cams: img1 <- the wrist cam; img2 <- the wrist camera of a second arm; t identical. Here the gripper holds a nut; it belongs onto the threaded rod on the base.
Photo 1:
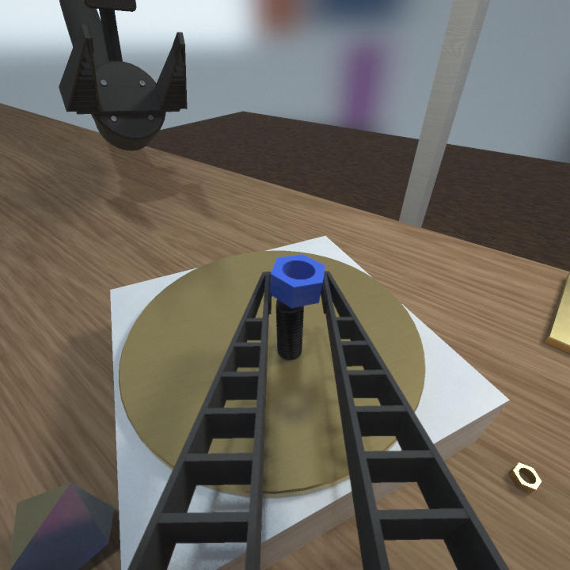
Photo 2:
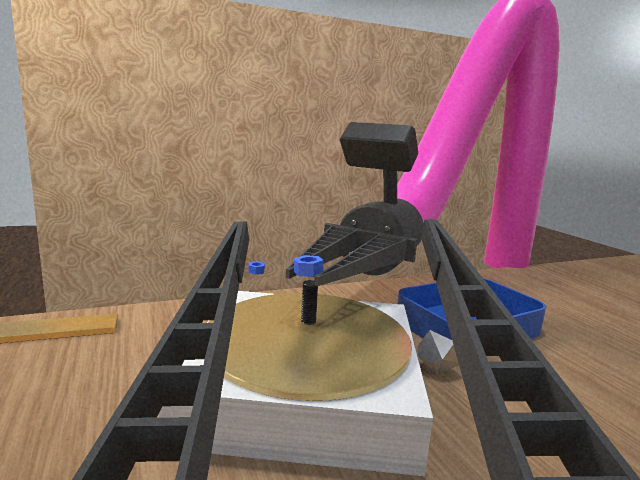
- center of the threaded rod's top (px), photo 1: [289, 302]
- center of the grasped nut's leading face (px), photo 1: [296, 290]
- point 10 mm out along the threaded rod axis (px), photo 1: [290, 283]
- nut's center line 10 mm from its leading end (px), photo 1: [298, 270]
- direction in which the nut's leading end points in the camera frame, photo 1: [-0.07, 0.78, 0.62]
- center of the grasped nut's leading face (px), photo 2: [308, 272]
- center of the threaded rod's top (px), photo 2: [310, 282]
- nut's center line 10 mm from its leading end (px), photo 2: [308, 259]
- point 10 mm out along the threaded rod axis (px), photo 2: [311, 269]
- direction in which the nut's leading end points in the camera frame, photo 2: [0.02, 0.97, 0.24]
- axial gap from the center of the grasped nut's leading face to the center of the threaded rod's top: 7 mm
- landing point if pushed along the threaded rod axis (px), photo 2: [308, 281]
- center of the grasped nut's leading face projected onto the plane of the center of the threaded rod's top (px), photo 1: [296, 303]
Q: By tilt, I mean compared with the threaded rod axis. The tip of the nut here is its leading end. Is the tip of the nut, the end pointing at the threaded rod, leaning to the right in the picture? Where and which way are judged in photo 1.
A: No
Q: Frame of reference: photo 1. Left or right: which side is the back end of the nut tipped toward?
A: Right
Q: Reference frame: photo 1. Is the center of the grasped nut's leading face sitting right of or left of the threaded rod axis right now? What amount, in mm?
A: right, 3 mm
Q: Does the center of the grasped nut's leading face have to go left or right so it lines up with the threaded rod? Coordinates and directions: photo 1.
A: left
